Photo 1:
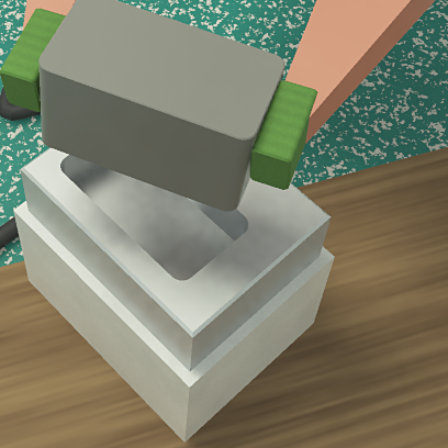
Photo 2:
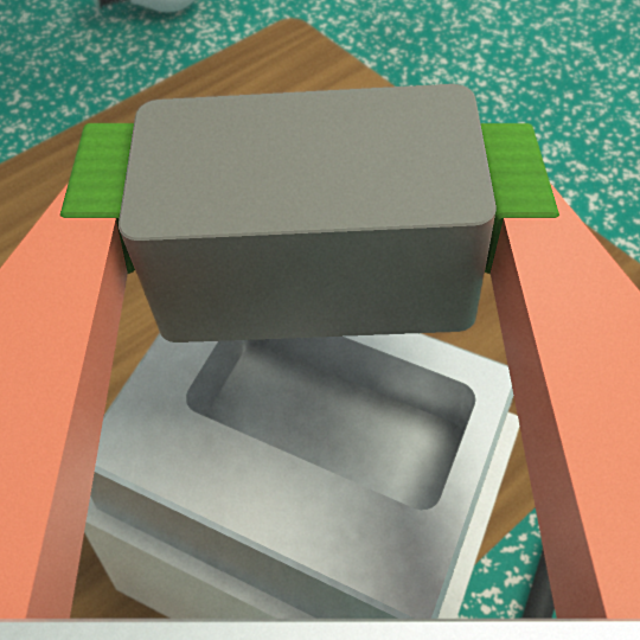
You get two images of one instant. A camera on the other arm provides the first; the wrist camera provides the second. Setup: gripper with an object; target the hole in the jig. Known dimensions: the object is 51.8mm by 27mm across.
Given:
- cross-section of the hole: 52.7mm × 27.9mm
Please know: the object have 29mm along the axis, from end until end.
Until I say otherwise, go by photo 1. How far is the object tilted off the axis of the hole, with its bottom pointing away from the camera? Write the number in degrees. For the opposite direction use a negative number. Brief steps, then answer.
Bottom at (154, 138)
20 mm back along its center line: (160, 87)
If it were straight, that would be at (155, 89)
The difference has a component of 2.4 px farther from the camera
At about 3.38 px/mm, that's 2.4 / 3.38 = 0.7 mm
Its top leans asin(0.7 / 20) = 2° that way, so its bottom points closer to the camera
So: -2

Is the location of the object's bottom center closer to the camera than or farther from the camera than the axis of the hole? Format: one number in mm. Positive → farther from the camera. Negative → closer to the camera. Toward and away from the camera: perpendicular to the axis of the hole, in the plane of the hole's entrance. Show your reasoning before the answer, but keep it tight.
Photo 1: bottom at (154, 138), hole at (153, 194)
Photo 2: bottom at (315, 268), hole at (329, 397)
Let g be the gap along the axis, d the offset away from photo 1's camera, and s the offset to the right in photo 1
s ≈ 0.4 mm
In photo 1 it looks 13.9 mm out along the axis: 0.53 g + 0.85 d = 13.9
In photo 2 it looks 21.4 mm out along the axis: 0.48 g - 0.81 d - 0.35 s = 21.4
Solving: g = 35.3 mm, d = -5.7 mm
So: -5.7

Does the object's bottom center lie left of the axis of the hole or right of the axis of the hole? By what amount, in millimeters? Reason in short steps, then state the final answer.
Bottom at (154, 138), hole at (153, 194)
Gap along the axis ≈ 35.3 mm
Pushed straight in, it lands at (154, 211)
Its miss has a component of 1.6 px right
Scale that way ≈ 3.56 px/mm
Offset = 1.6 / 3.56 = 0.4 mm
So: 0.4 mm right

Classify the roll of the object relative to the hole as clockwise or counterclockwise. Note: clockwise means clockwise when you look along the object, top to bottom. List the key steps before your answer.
Across its bottom, its midline runs from (60, 104) to (252, 173)
Matched to the hole, that would run from (87, 77) to (227, 204)
So it's rolled about 25° counterclockwise
So: counterclockwise

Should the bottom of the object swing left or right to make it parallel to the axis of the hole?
right

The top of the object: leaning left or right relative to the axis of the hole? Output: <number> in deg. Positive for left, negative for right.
-4

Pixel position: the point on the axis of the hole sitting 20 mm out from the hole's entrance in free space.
(153, 154)

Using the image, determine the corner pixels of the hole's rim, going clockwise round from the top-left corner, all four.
(55, 165), (127, 112), (254, 224), (181, 285)

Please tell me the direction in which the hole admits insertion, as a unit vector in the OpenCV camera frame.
[-0.03, 0.55, 0.84]

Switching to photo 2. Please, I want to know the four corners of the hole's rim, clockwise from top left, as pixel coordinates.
(244, 298), (480, 389), (433, 516), (178, 405)

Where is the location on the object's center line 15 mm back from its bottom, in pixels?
(309, 214)

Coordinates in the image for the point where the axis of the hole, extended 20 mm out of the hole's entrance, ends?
(330, 342)

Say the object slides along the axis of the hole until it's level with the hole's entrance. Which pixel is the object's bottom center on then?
(316, 374)

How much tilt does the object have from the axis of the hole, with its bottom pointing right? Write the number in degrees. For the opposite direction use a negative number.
3
